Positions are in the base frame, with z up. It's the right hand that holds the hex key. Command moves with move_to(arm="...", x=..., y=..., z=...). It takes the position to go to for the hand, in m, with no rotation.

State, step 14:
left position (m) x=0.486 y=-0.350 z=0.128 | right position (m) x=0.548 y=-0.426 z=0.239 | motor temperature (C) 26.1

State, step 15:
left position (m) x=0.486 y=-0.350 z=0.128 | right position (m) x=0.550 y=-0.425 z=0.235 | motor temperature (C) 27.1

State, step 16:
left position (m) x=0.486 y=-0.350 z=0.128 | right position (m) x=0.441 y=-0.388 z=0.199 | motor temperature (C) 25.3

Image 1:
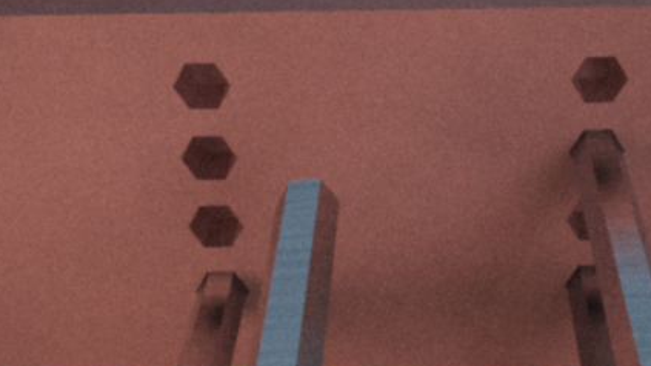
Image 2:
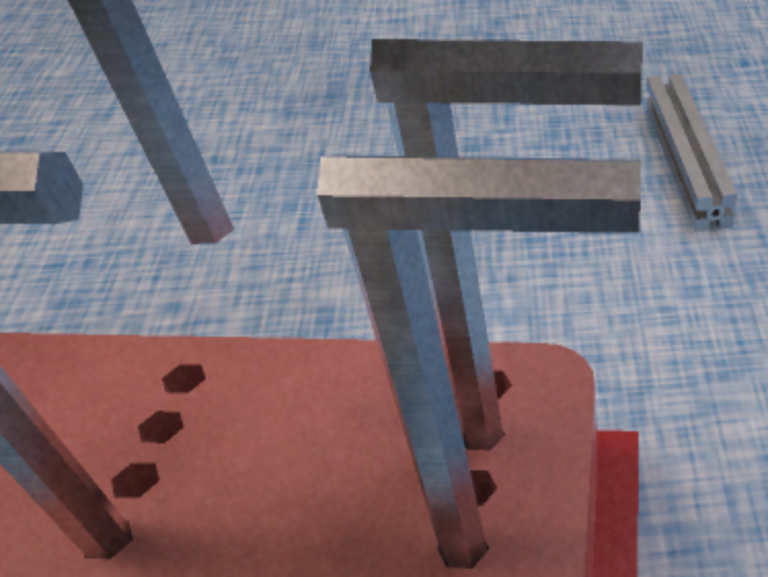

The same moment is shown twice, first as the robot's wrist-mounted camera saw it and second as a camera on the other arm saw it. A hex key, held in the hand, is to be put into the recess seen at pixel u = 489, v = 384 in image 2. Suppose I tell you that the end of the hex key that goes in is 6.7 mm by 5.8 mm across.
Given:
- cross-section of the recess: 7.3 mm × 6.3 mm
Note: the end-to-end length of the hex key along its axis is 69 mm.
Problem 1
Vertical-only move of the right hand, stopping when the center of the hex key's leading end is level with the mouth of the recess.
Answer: move_to(arm="right", x=0.441, y=-0.388, z=0.169)
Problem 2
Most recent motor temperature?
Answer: 25.3 C
